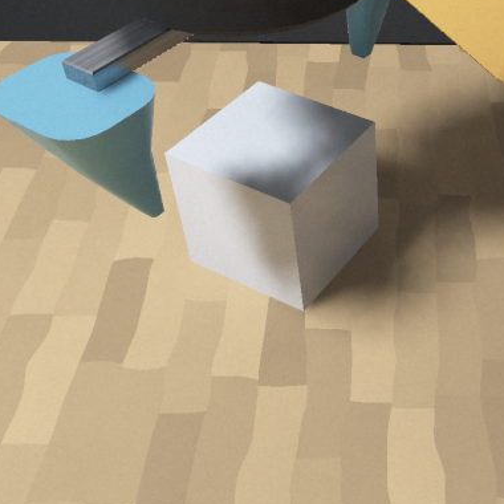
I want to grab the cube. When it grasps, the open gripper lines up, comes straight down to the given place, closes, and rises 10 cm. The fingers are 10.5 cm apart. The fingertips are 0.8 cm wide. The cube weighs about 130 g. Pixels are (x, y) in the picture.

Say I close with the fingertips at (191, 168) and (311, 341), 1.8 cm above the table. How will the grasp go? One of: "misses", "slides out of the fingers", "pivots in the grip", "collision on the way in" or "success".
slides out of the fingers
